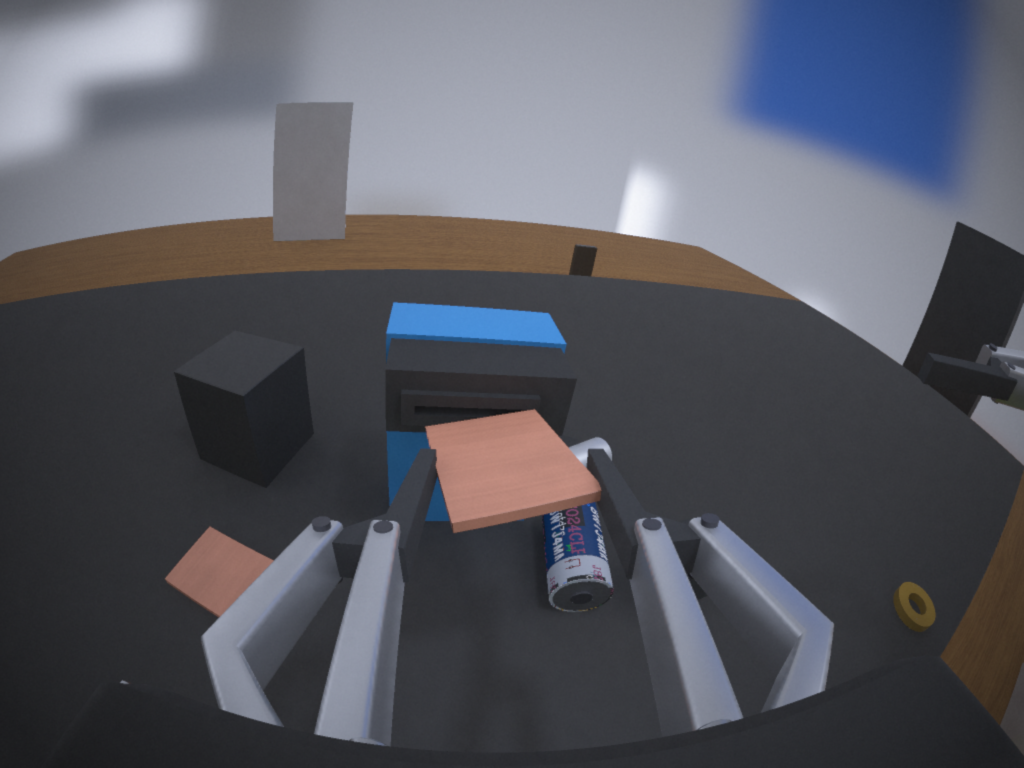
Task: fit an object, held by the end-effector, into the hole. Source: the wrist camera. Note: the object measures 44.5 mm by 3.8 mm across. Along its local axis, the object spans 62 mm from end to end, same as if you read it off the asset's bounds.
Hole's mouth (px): [470, 412]
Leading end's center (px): [481, 422]
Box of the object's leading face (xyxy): [425, 409, 534, 435]
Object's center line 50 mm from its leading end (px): [518, 488]
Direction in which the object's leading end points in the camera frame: [-0.28, -0.32, 0.90]
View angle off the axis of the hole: 36°
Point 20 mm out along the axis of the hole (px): [474, 444]
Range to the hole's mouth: 17.8 cm
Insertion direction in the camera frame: [-0.15, -0.53, 0.83]
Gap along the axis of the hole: 4.8 mm
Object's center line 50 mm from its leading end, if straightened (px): [497, 518]
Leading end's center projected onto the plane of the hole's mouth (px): [480, 415]
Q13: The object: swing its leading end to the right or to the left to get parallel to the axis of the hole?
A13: Right
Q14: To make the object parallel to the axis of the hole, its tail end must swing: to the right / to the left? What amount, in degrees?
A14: Left, 9°
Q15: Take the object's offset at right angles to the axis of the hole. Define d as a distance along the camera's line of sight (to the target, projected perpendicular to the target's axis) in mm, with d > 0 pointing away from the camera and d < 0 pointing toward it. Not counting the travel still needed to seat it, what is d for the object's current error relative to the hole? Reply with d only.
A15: 1.9
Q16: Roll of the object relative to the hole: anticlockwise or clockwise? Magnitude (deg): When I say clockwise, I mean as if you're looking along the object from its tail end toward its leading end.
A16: Anticlockwise, 8°
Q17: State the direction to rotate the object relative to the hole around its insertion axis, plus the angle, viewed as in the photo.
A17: clockwise, 8°
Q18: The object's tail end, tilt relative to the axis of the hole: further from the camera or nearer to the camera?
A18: Nearer
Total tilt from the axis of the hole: 15°
